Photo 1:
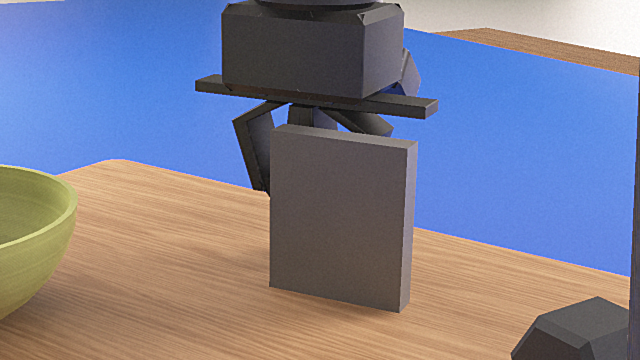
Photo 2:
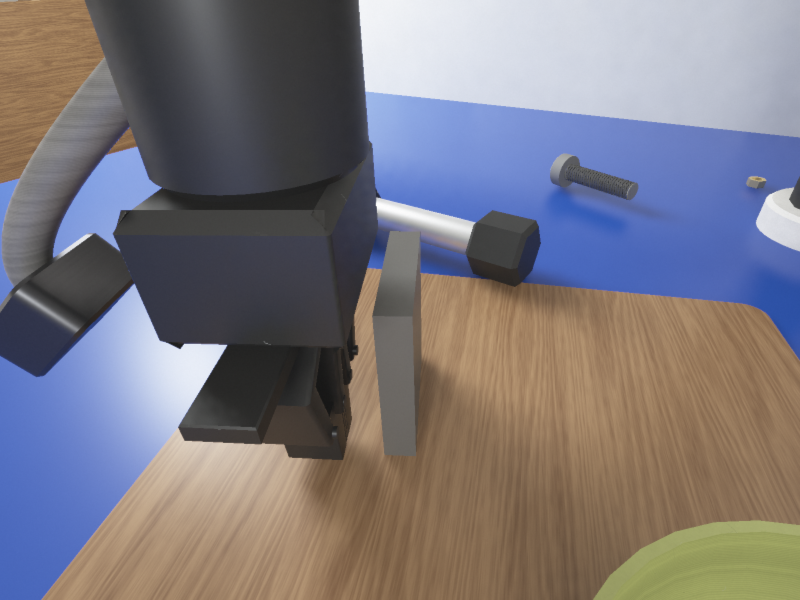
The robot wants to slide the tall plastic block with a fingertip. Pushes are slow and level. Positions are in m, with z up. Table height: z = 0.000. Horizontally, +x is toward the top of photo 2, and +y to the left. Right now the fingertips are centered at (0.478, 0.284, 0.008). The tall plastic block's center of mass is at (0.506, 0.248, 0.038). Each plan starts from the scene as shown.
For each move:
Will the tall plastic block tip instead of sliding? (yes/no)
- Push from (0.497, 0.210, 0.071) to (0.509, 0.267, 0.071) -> yes
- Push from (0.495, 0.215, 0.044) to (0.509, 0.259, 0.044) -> yes
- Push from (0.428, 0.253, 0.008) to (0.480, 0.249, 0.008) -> no
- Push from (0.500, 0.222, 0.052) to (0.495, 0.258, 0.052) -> yes
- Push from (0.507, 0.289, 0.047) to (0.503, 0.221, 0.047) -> yes
